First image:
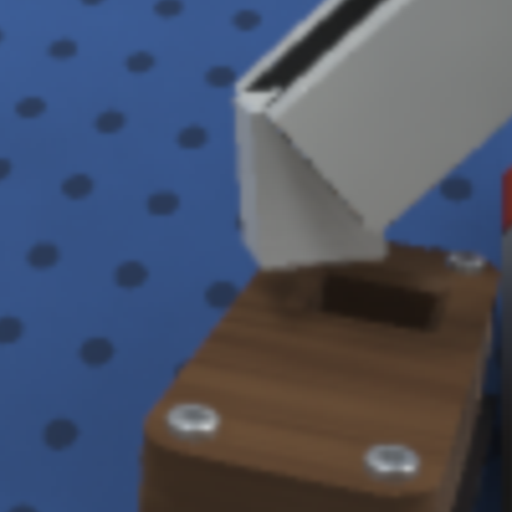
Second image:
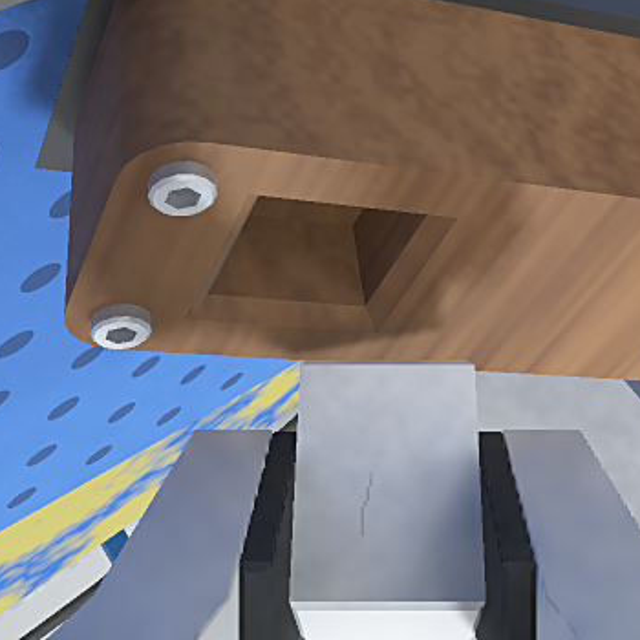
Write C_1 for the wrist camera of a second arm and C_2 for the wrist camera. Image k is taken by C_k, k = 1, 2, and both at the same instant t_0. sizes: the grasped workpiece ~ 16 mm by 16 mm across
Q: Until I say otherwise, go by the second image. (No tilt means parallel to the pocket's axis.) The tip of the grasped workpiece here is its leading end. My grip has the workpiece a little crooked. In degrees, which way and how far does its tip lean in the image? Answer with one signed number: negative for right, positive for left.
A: -9.1°
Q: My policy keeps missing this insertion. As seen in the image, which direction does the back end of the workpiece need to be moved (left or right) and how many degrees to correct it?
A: Right, 9.1 degrees
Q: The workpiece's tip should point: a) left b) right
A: a
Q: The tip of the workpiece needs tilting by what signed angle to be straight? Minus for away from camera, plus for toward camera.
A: -7.5°
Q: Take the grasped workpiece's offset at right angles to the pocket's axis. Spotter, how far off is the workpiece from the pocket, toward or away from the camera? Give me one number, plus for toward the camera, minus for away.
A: -11 mm
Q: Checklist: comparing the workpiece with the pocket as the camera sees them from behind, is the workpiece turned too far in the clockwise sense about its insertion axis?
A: No
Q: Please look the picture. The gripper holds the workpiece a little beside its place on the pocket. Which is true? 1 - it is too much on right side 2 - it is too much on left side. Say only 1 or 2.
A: 1
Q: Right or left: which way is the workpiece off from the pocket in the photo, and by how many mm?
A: Right, 5 mm
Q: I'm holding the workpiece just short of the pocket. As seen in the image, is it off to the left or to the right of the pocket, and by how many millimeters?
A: To the right, 5 mm
